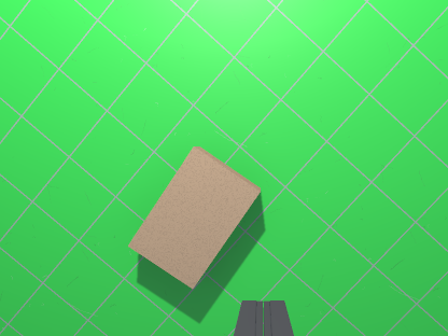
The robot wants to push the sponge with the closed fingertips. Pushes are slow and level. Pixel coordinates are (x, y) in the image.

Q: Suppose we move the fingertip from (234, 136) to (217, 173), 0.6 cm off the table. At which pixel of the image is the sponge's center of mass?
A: (196, 216)

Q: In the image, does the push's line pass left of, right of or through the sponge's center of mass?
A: Through it

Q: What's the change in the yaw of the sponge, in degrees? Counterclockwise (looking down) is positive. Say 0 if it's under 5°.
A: 0
